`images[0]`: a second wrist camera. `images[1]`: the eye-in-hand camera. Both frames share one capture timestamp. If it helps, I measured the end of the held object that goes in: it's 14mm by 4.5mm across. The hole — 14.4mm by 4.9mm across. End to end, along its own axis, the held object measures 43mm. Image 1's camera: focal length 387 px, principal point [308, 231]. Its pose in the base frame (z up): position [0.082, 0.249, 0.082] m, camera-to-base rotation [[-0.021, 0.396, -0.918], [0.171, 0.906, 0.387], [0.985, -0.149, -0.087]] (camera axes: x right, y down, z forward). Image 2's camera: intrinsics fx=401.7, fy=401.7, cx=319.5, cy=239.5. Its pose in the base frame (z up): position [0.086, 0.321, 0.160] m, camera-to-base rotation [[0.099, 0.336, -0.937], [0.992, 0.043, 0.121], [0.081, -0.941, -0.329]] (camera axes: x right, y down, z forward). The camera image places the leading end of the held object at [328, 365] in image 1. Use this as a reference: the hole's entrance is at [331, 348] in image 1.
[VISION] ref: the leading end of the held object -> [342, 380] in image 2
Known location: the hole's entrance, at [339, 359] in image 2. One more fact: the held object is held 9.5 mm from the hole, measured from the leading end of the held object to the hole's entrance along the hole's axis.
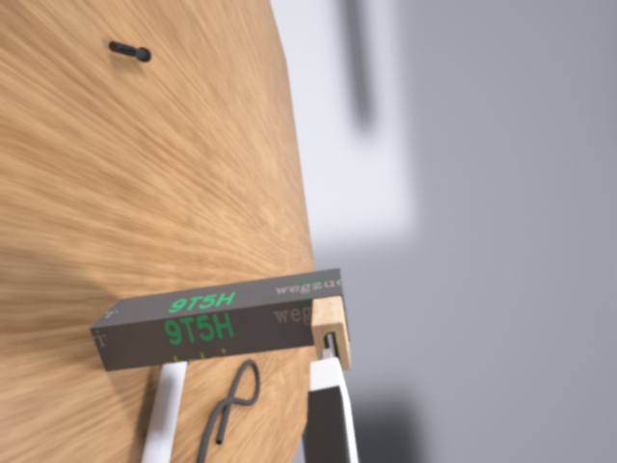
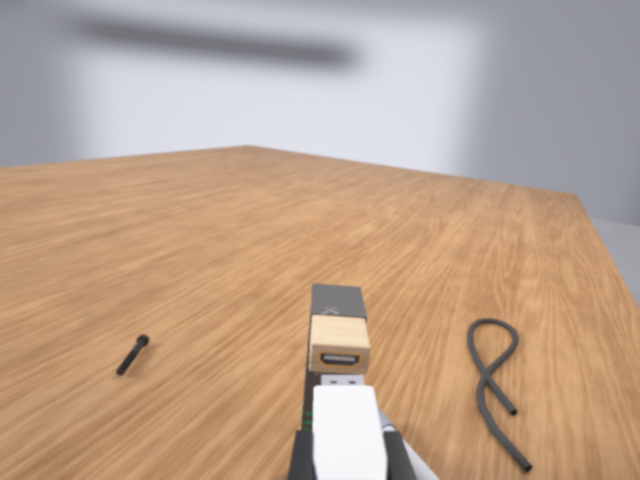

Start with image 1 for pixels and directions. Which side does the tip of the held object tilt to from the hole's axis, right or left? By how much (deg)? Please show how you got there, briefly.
Tip at [328, 365]
10 mm back along its center line: [329, 384]
If it were straight, that would be at [328, 384]
The difference has a component of 1.1 px right
At about 3.02 px/mm, that's 1.1 / 3.02 = 0.4 mm
Its back end leans asin(0.4 / 10) = 2° that way, so its tip points left
So: left, 2°
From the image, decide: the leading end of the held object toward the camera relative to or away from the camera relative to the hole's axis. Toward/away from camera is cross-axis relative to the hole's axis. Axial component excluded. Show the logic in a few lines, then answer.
Image 1: tip at [328, 365], hole at [331, 348]
Image 2: tip at [342, 380], hole at [339, 359]
Let g be the gap along the axis, d the offset away from image 1's camera, and s the offset to the right in image 1
s ≈ -1.3 mm
In image 1 it looks 6.0 mm out along the axis: 0.56 g + 0.83 d + 0.01 s = 6.0
In image 2 it looks 0.3 mm across the axis (right is positive): 0.96 d + 0.28 s = 0.3
Solving: g = 9.7 mm, d = 0.7 mm
So: away
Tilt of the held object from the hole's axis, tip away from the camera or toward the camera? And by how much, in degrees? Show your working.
Tip at [328, 365]
10 mm back along its center line: [329, 384]
If it were straight, that would be at [328, 384]
The difference has a component of 0.2 px toward the camera
At about 2.52 px/mm, that's 0.2 / 2.52 = 0.1 mm
Its back end leans asin(0.1 / 10) = 1° that way, so its tip points away from the camera
So: away, 1°
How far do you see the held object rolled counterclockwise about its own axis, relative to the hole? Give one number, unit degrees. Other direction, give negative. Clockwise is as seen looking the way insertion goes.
+4
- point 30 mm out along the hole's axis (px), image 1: [333, 406]
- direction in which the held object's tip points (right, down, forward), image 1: [0.00, -0.29, 0.96]
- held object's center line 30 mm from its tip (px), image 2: [347, 449]
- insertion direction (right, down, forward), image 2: [0.00, -0.33, 0.94]
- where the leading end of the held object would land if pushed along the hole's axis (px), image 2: [340, 363]
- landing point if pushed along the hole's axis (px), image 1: [328, 349]
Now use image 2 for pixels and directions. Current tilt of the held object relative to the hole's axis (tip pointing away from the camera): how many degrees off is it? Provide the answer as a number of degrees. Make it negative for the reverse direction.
+2
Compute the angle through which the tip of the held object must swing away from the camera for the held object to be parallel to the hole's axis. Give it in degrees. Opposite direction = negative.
-2
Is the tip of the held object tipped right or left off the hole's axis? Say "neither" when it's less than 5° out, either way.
neither
